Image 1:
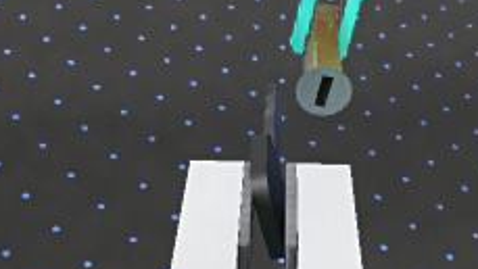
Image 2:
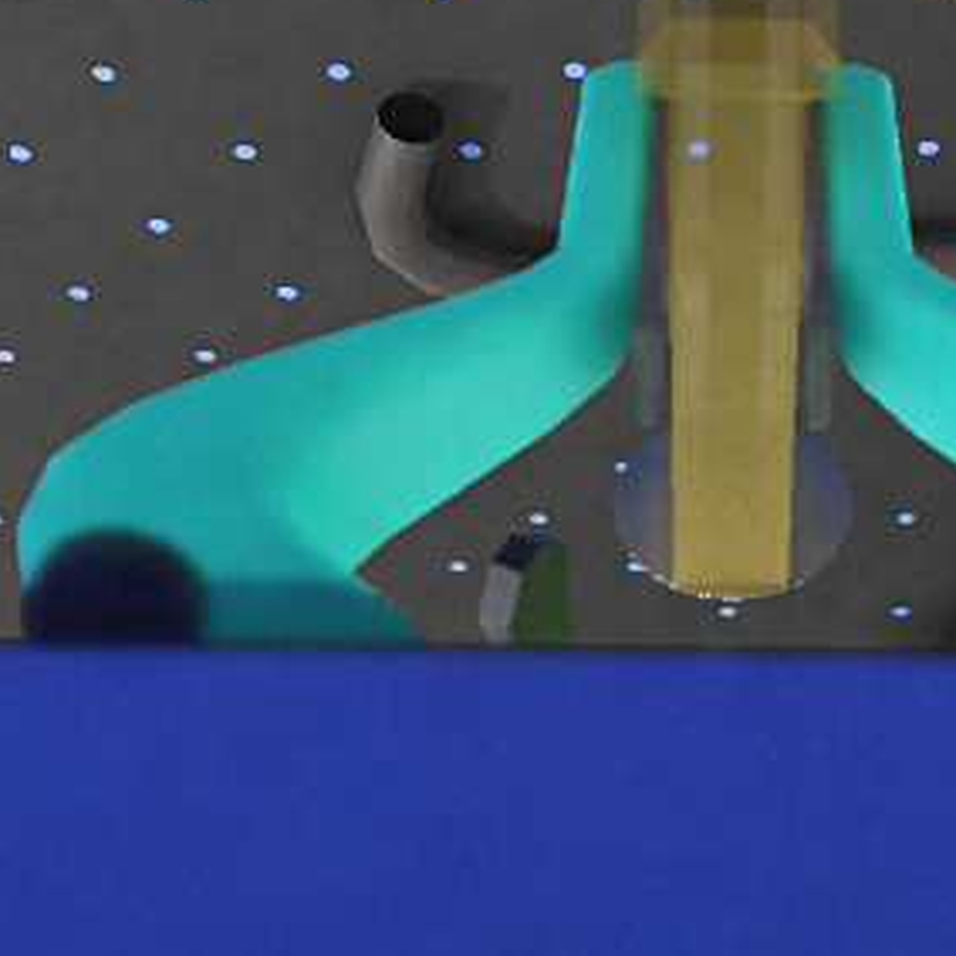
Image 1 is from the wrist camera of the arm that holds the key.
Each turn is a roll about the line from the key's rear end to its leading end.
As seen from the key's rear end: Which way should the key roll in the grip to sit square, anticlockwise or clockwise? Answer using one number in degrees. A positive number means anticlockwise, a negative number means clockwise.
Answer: -14
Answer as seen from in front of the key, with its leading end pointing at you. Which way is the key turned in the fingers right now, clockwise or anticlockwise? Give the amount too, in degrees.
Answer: 14 degrees clockwise
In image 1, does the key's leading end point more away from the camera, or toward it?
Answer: away
